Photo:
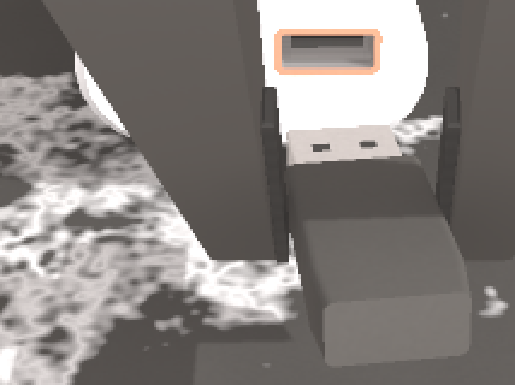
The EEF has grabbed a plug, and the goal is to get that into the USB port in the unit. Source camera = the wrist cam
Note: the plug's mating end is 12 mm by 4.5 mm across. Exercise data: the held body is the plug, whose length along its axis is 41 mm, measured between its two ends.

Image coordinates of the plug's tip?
(338, 144)
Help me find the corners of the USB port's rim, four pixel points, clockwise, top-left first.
(281, 34), (374, 34), (373, 68), (281, 68)
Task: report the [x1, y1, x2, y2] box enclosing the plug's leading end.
[286, 122, 389, 165]
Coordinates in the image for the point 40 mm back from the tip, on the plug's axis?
(396, 324)
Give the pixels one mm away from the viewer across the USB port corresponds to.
7.0
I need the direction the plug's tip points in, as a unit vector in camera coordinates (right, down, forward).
[-0.14, -0.49, 0.86]
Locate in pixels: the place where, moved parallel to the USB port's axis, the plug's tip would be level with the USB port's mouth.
(328, 52)
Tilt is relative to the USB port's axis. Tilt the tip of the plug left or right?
Right
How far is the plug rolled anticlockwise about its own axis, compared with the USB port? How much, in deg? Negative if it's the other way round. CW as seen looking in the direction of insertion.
1.8
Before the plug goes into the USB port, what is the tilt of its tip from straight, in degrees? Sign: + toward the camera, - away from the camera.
-4.6°
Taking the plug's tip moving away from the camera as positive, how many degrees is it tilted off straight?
4.6°
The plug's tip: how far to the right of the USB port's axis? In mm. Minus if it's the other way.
0
